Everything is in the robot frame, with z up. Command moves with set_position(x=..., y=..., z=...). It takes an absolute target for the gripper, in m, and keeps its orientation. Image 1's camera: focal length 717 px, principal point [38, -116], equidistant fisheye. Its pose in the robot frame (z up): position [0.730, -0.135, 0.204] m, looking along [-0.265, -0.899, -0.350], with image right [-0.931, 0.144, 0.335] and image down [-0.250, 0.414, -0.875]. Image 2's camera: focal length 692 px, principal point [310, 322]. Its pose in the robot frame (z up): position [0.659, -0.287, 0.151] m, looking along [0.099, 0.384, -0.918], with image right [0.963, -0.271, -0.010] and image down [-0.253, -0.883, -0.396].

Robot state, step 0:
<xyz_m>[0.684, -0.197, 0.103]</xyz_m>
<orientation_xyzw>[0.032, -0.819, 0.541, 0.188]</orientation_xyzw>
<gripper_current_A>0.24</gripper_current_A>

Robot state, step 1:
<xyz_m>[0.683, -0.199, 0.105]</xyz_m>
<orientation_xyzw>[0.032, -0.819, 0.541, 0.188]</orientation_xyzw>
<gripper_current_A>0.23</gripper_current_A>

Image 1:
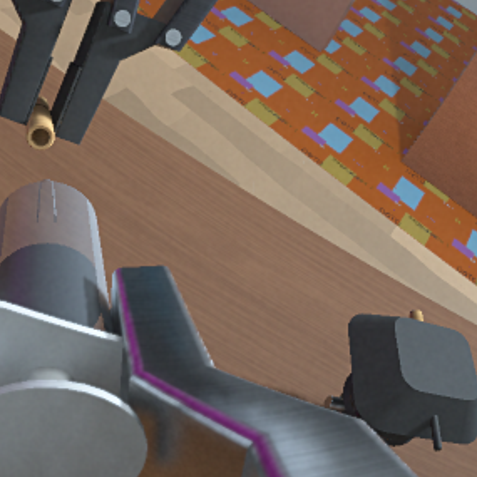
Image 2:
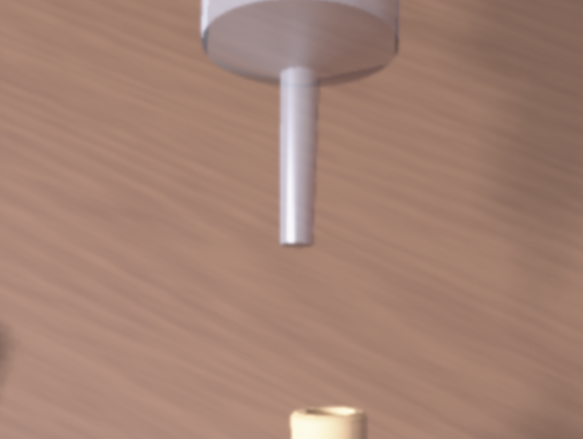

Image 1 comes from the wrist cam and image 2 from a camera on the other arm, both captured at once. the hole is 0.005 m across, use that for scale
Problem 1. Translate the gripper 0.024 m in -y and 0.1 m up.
set_position(x=0.683, y=-0.223, z=0.205)
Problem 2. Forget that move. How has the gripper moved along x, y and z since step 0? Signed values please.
[-0.001, -0.002, 0.002]
